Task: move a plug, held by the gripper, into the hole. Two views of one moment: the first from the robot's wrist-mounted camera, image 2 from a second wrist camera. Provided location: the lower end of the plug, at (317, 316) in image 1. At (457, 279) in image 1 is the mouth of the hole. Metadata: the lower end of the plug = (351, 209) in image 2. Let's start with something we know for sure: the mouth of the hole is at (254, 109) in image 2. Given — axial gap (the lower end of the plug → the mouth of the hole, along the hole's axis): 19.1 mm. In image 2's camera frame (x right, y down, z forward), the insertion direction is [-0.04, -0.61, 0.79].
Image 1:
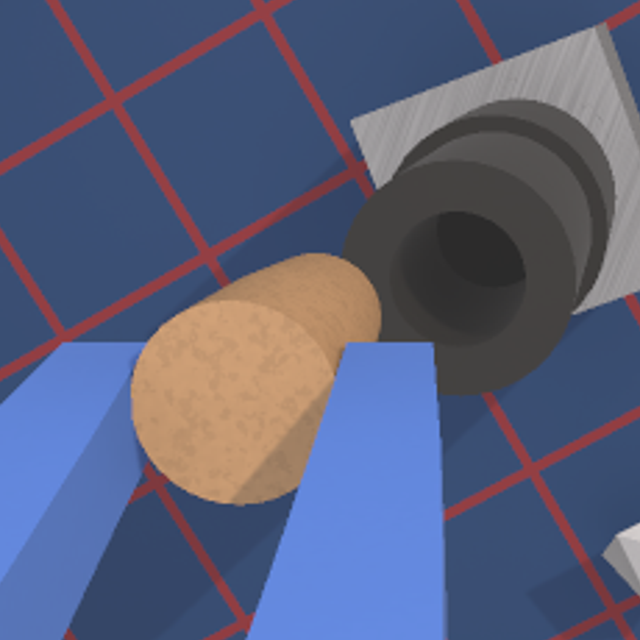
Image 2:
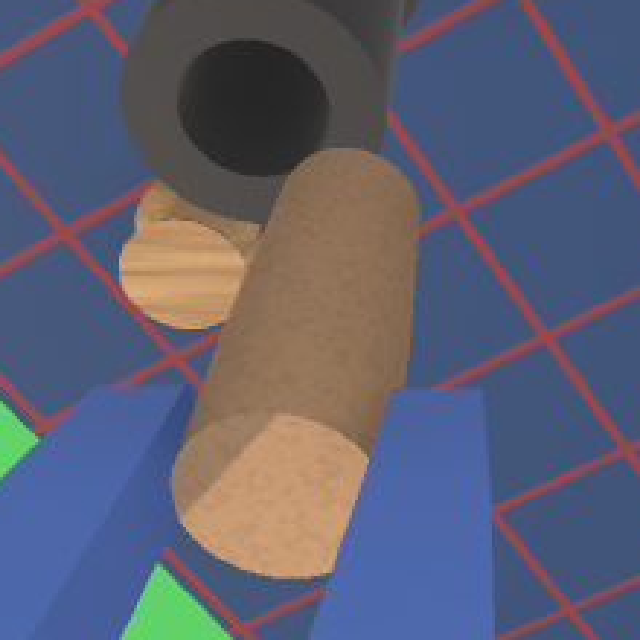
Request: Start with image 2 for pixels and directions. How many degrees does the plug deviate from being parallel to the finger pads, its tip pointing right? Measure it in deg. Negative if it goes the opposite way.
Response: 0
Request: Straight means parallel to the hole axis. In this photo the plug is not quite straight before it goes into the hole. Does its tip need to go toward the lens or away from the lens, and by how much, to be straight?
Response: Away from the lens, 2°
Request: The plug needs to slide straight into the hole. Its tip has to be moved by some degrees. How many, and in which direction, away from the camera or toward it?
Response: 2 degrees, away from the camera.
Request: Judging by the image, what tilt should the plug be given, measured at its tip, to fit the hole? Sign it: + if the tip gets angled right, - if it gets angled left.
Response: -2°
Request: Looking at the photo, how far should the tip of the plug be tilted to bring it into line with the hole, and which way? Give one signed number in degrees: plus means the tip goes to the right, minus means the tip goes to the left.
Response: -2°
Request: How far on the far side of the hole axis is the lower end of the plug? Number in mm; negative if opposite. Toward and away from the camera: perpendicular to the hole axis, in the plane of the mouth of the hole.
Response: -3
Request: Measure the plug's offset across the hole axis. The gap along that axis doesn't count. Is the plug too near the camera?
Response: Yes
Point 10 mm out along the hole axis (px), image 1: (445, 296)
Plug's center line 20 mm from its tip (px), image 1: (279, 357)
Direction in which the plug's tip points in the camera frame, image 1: [0.00, -0.22, 0.98]
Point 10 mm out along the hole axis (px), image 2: (239, 162)
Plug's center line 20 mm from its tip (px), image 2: (316, 347)
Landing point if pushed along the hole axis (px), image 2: (368, 104)
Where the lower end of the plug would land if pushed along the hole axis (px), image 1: (354, 282)
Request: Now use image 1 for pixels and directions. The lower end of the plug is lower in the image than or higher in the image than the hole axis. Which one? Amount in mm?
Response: 0 mm
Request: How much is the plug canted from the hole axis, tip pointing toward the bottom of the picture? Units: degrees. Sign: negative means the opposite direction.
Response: 1
